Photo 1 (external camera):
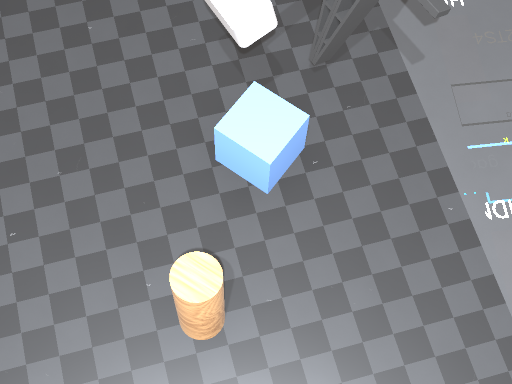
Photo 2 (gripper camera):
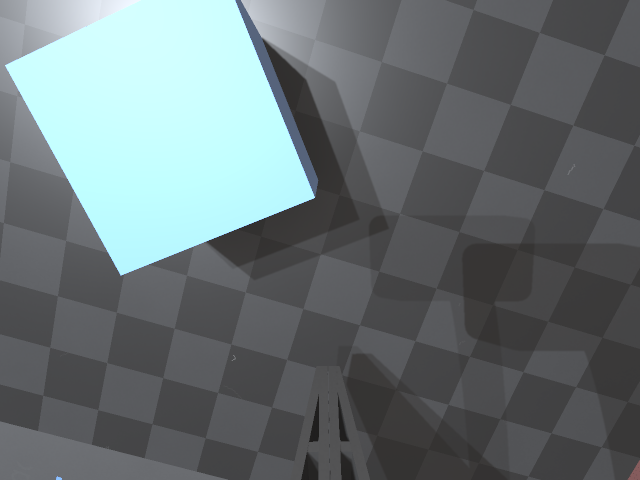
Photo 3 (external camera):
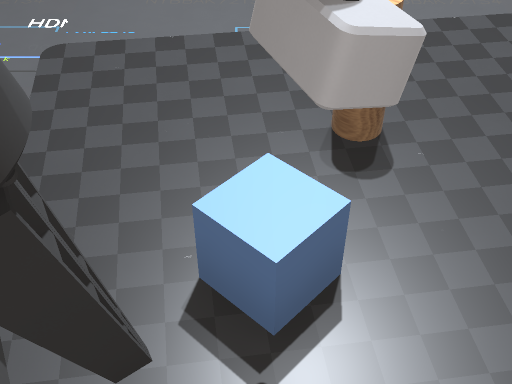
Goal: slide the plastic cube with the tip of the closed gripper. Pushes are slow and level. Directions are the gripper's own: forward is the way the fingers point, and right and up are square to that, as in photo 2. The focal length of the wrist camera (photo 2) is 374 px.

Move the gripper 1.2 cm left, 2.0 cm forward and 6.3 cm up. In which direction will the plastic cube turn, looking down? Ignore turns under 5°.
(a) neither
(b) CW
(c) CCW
c

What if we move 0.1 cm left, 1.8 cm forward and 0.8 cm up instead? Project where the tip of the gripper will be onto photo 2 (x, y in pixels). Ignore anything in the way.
(323, 325)
